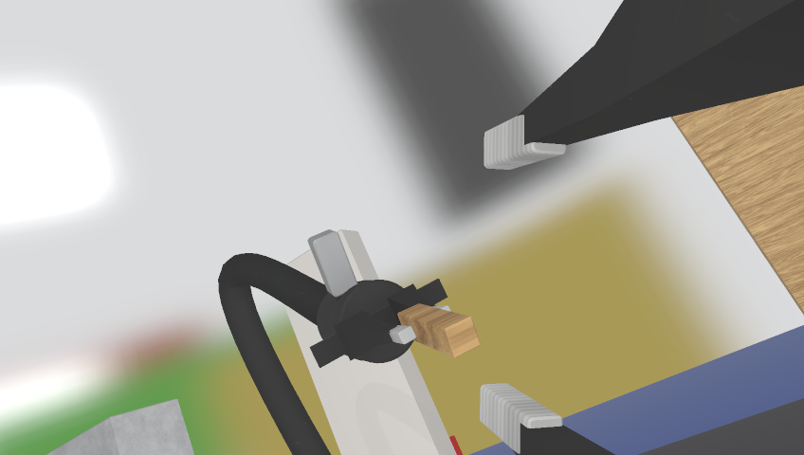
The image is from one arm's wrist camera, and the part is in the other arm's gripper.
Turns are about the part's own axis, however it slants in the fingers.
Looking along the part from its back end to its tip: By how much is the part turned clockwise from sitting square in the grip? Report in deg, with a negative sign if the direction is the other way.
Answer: -4
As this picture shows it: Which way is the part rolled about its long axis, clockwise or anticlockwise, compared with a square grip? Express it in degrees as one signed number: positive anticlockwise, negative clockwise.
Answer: -4
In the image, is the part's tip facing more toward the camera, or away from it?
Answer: toward
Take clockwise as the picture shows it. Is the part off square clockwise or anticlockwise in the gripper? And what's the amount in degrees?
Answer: clockwise, 4°
